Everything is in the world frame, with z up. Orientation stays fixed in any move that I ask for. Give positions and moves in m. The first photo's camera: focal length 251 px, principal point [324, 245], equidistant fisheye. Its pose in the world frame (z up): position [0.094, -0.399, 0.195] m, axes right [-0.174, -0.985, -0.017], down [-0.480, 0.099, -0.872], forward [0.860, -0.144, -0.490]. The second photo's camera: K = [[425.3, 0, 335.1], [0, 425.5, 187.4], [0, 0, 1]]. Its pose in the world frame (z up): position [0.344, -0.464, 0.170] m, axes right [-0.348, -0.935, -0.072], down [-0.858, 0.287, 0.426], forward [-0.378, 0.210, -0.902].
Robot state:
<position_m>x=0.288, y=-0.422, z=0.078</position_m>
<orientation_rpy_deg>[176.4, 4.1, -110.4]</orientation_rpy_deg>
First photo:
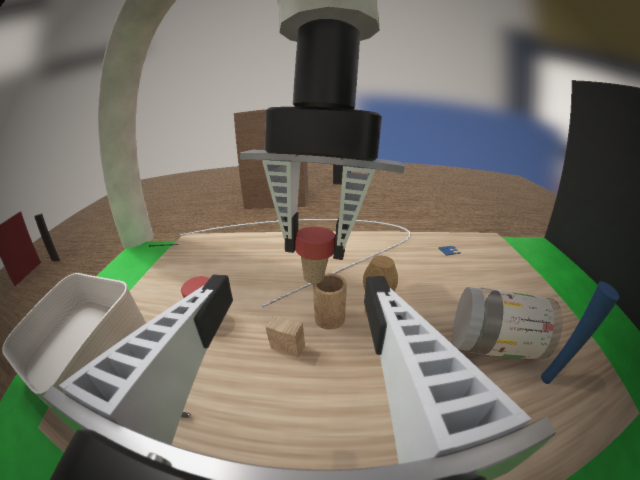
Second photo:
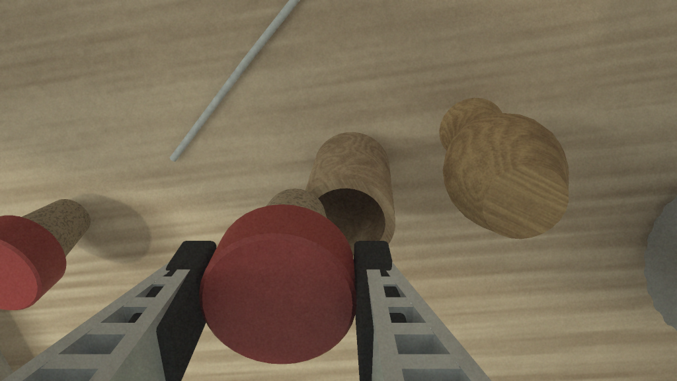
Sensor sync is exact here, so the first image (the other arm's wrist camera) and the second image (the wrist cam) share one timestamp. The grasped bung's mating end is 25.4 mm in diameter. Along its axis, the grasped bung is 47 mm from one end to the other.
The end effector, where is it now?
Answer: x=0.288, y=-0.422, z=0.078
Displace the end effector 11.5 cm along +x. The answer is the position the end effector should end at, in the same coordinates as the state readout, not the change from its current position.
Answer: x=0.403, y=-0.422, z=0.078
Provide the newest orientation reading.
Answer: [176.4, 4.1, -110.4]
